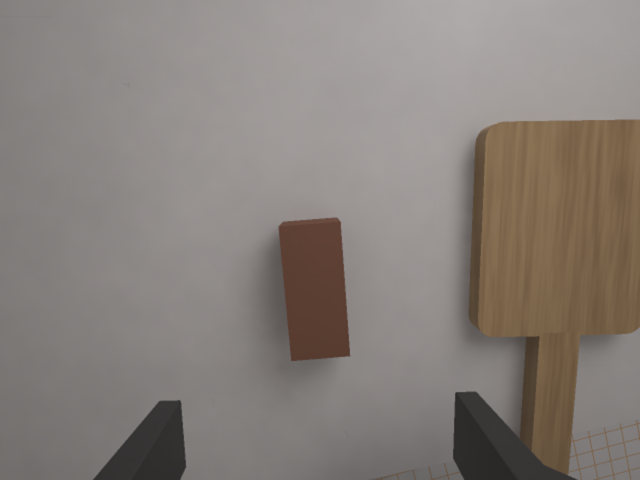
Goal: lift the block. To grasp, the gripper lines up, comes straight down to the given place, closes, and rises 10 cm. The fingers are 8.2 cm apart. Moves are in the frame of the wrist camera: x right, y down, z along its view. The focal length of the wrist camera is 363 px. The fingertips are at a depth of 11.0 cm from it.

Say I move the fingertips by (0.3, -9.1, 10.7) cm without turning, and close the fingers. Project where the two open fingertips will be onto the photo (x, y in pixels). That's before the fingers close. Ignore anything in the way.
(256, 185) and (393, 182)

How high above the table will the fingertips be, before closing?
1.1 cm

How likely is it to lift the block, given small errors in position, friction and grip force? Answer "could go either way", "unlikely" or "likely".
unlikely

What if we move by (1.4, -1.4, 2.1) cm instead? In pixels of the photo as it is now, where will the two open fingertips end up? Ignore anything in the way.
(245, 364) and (472, 358)

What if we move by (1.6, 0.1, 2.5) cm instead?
(251, 402) and (471, 395)

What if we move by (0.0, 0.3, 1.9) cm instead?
(203, 415) and (433, 408)
